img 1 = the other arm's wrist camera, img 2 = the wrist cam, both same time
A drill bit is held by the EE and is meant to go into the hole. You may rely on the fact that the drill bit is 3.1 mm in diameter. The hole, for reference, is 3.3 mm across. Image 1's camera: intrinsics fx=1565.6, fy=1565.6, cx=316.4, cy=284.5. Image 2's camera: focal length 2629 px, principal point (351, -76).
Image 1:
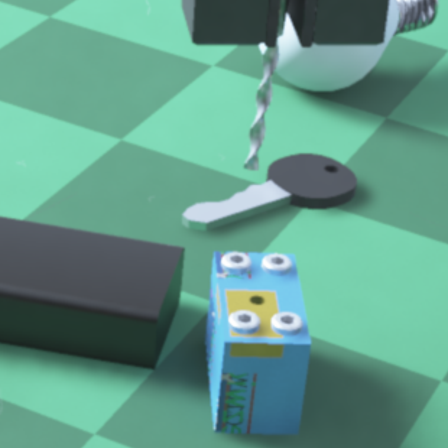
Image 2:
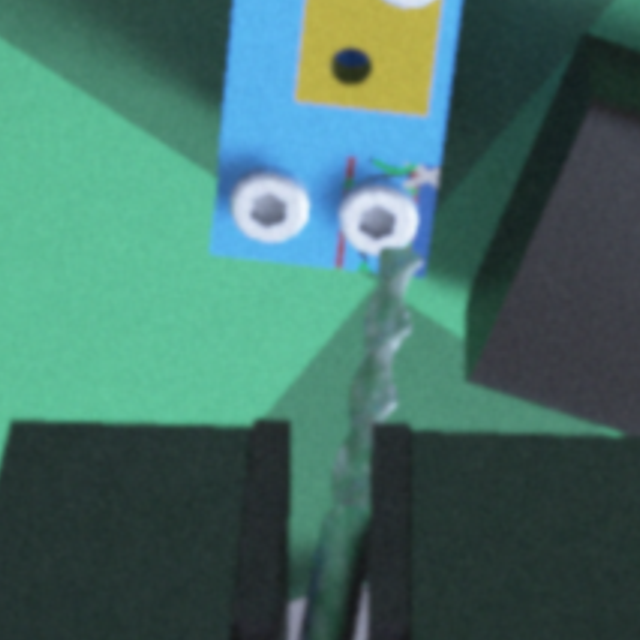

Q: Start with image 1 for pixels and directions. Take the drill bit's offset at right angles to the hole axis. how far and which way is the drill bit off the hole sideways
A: 4 mm left

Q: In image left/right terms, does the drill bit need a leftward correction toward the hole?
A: No

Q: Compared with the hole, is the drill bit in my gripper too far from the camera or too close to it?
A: It's too close to the camera.

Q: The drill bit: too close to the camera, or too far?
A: Too close

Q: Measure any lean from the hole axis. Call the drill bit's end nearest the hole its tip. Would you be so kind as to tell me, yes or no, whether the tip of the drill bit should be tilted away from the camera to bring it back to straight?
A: Yes

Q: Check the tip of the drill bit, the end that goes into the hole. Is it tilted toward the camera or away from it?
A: Toward the camera

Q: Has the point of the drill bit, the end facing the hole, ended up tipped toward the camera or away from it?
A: Toward the camera

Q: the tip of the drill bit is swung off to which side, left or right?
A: left

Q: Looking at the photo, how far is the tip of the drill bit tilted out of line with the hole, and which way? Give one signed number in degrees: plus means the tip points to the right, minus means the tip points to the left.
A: -3.5°
